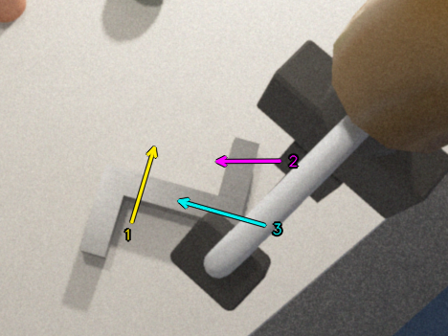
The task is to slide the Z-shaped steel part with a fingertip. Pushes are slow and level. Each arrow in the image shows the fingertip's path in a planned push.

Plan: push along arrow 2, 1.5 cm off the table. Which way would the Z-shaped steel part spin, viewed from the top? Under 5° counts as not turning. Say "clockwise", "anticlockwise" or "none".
anticlockwise
